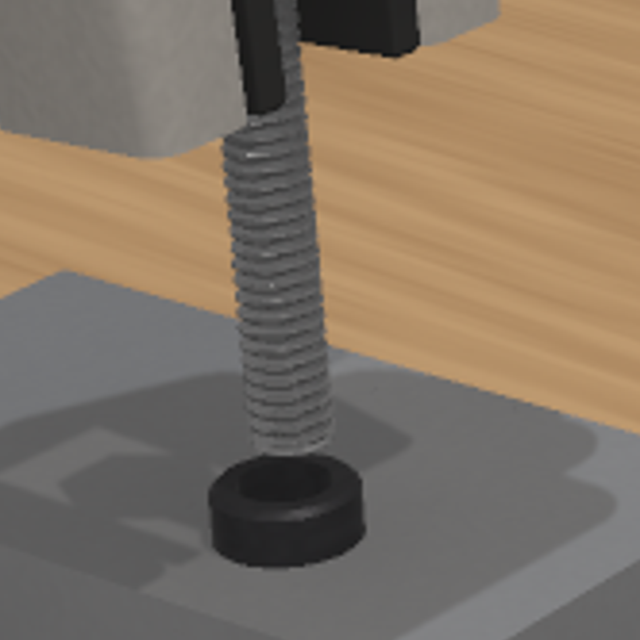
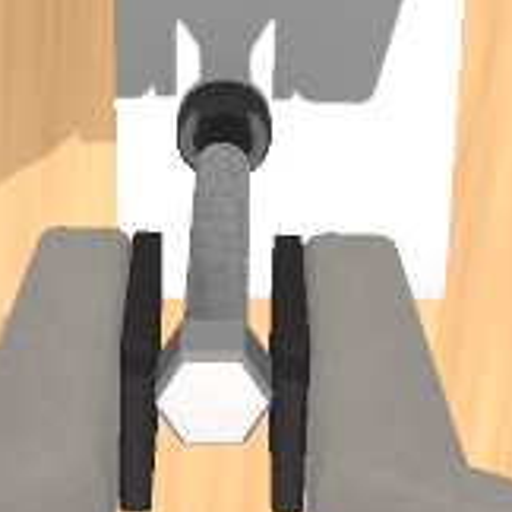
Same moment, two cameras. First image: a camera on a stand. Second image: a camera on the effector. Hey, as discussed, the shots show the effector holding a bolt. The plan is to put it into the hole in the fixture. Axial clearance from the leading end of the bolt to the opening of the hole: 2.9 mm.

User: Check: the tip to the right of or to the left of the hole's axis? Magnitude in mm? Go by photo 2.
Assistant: 0.0 mm
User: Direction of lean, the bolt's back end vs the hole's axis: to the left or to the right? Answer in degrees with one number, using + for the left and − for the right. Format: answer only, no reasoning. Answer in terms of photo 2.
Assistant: 0.6
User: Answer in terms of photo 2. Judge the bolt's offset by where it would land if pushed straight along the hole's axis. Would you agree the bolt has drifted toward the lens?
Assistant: No
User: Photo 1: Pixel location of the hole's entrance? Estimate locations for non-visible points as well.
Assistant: [284, 481]
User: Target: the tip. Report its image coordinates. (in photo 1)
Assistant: [292, 439]
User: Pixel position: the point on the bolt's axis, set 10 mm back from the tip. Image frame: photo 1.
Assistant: [277, 277]
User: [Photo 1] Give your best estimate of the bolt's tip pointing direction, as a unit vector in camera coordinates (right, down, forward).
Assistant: [0.03, 0.92, 0.40]
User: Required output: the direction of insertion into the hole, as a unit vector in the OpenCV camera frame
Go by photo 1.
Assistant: [0.03, 0.92, 0.39]
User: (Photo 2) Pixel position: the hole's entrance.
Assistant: [223, 140]
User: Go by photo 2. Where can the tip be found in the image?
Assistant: [222, 165]
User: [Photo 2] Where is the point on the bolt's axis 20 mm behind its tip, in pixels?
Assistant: [217, 293]
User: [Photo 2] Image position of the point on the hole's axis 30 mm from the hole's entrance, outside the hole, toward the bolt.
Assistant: [219, 337]
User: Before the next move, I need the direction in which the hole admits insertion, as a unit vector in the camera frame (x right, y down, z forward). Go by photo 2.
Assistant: [0.00, -0.40, 0.92]
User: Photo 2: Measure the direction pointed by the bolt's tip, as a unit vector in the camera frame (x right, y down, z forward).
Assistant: [0.01, -0.40, 0.92]
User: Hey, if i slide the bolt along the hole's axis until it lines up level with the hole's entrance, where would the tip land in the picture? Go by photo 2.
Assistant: [223, 150]
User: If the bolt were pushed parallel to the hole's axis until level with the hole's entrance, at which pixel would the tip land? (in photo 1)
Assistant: [296, 485]
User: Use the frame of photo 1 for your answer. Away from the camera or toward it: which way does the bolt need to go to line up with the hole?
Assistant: away
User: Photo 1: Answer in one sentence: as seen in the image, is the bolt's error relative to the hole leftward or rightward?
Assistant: Its error is rightward.
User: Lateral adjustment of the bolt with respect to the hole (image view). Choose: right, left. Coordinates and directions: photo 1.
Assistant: Left
